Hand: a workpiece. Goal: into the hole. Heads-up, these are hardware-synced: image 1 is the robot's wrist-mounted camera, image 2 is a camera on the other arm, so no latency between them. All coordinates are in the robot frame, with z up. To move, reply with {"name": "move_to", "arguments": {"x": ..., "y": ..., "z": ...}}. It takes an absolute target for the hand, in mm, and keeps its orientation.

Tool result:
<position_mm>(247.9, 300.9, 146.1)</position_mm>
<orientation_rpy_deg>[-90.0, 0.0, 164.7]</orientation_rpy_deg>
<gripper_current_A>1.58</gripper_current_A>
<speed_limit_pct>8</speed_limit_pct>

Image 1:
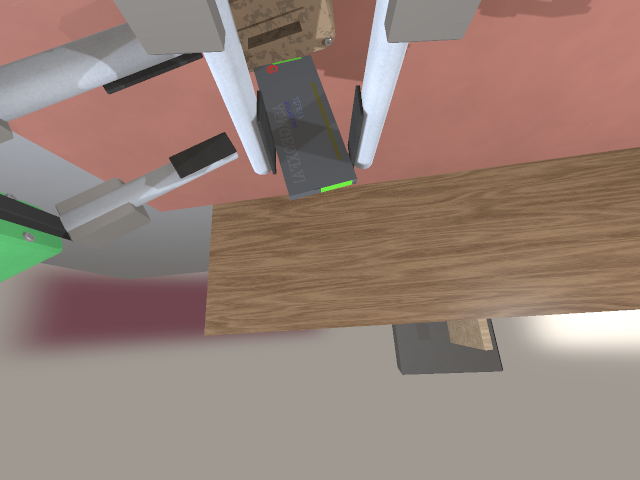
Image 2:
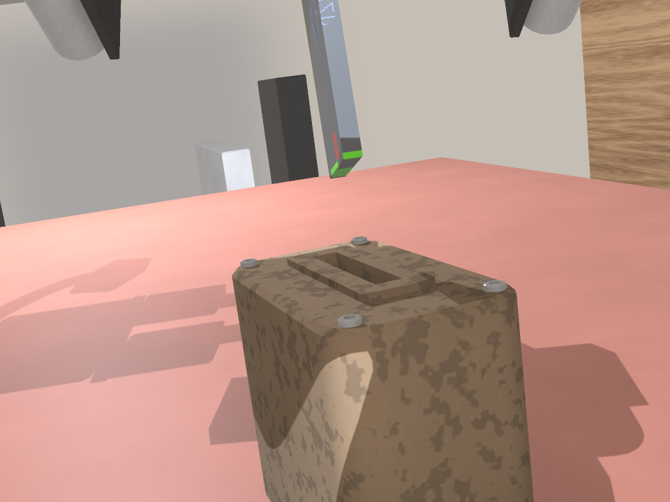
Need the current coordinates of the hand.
(247.9, 300.9, 146.1)

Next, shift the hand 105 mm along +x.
{"name": "move_to", "arguments": {"x": 352.9, "y": 300.9, "z": 146.1}}

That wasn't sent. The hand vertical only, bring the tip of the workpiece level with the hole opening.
{"name": "move_to", "arguments": {"x": 247.9, "y": 300.9, "z": 124.8}}
